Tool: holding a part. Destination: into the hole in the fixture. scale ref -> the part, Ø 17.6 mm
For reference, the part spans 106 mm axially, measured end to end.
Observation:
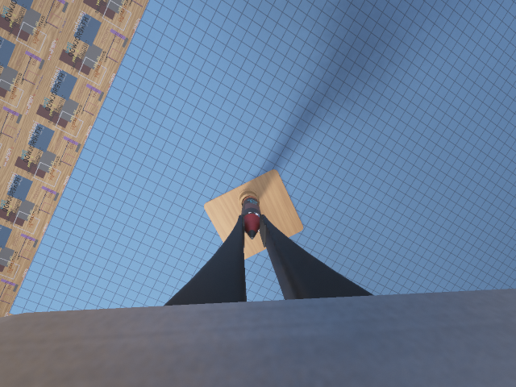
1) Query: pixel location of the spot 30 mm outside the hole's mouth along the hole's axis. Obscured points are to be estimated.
(251, 209)

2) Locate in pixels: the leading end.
(250, 203)

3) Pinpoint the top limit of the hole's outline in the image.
(249, 195)

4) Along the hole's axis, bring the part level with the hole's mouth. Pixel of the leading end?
(250, 203)

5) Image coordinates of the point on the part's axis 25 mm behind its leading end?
(250, 208)

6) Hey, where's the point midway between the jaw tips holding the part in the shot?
(251, 223)

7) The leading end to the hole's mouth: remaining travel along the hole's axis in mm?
Hard to tell from nearly end-on: roughly 0 to 17 mm. A side view would settle it.

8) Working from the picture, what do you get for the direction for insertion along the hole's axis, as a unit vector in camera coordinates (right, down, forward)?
[-0.09, -0.15, 0.98]

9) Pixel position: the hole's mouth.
(249, 203)

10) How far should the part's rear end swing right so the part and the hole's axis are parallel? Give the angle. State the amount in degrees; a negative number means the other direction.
3

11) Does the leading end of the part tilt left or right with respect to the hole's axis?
Right
